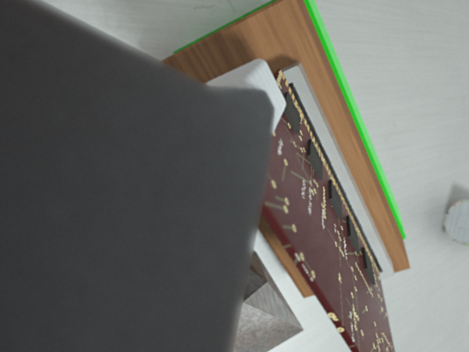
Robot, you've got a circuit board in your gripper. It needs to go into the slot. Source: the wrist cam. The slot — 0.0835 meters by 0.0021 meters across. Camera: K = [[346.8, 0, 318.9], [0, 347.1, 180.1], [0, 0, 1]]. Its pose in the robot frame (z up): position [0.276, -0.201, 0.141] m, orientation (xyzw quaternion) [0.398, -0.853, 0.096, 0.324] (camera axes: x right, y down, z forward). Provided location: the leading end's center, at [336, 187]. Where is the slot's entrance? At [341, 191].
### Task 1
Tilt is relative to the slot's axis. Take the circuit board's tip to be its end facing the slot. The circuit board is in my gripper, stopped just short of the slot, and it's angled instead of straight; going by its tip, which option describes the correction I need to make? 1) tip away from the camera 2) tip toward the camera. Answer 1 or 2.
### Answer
1

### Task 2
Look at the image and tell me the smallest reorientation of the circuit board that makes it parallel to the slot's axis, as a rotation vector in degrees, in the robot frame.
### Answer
[-2, 2, -2]

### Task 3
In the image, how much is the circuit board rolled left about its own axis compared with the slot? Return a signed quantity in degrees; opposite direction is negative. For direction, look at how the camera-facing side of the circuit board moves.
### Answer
-1

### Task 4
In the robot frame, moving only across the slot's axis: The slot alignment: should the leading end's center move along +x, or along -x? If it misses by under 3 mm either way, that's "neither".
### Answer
-x

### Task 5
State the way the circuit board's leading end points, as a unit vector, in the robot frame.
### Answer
[-0.02, -0.71, -0.71]

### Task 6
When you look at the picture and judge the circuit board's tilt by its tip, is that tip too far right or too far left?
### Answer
The tip is too far left.

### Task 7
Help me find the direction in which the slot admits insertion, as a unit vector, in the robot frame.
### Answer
[-0.07, -0.72, -0.69]

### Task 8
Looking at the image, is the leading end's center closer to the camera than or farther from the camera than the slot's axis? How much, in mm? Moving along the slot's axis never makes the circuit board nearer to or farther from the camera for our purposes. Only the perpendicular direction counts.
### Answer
6.6 mm closer

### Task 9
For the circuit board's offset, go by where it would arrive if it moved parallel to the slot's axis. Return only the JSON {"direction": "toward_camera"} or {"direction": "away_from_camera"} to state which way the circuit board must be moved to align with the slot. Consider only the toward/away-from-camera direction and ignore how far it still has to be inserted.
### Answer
{"direction": "away_from_camera"}
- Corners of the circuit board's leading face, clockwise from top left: [278, 76], [283, 74], [377, 267], [373, 268]
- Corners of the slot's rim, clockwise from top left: [288, 89], [294, 86], [381, 269], [376, 270]
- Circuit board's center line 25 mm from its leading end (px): [340, 238]
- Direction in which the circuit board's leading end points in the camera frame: [0.00, -0.52, 0.85]
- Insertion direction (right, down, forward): [0.05, -0.49, 0.87]
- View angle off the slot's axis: 31°
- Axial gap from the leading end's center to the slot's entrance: 8.5 mm
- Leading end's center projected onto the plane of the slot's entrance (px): [336, 175]
